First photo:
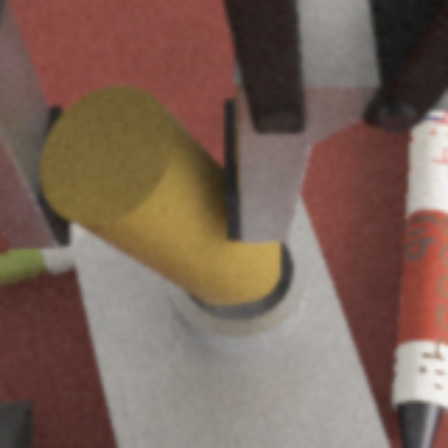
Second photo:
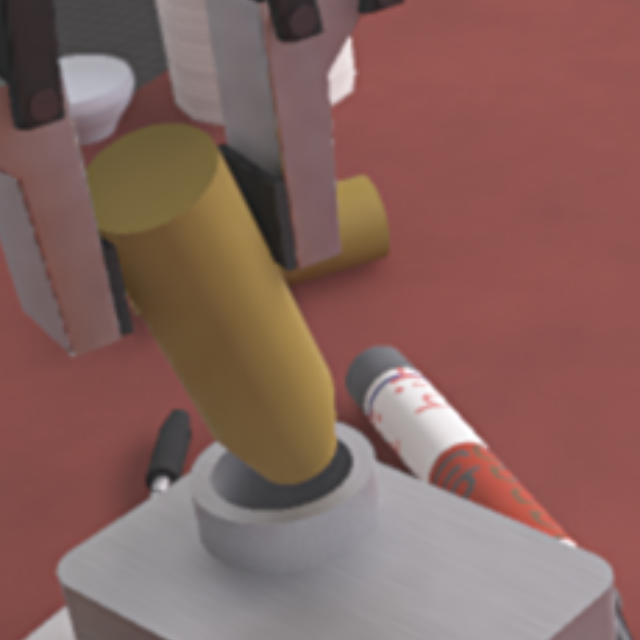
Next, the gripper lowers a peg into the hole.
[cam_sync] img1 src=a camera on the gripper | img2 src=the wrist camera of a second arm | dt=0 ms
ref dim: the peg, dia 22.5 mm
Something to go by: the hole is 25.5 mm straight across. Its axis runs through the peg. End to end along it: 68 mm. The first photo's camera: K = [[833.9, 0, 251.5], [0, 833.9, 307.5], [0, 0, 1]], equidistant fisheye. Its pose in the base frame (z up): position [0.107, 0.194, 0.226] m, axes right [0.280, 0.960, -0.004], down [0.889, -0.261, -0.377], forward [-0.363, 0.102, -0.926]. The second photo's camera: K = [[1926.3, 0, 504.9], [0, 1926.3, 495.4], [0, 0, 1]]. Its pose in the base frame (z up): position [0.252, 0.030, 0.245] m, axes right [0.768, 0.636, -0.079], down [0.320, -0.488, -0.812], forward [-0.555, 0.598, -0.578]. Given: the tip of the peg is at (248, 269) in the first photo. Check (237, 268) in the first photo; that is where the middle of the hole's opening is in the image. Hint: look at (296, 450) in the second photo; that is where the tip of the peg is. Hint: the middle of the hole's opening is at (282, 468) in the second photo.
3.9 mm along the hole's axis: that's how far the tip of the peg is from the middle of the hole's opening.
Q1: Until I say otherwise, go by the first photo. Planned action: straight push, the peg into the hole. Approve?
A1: Not yet. Tilt the peg's upper end 18° right and 9° away from the camera, pivoting on its tip. Move the peg 2 mm left and 2 mm away from the camera. Then guide it straight in.
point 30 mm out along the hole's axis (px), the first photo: (234, 203)
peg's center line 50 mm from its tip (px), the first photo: (153, 192)
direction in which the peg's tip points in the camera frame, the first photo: [0.31, 0.21, 0.93]
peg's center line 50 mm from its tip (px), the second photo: (191, 258)
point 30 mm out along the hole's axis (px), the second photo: (255, 322)
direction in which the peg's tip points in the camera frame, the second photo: [0.24, 0.58, 0.78]
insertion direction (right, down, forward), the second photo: [0.08, 0.81, 0.58]
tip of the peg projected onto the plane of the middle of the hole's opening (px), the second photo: (299, 468)
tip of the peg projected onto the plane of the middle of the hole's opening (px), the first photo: (248, 276)
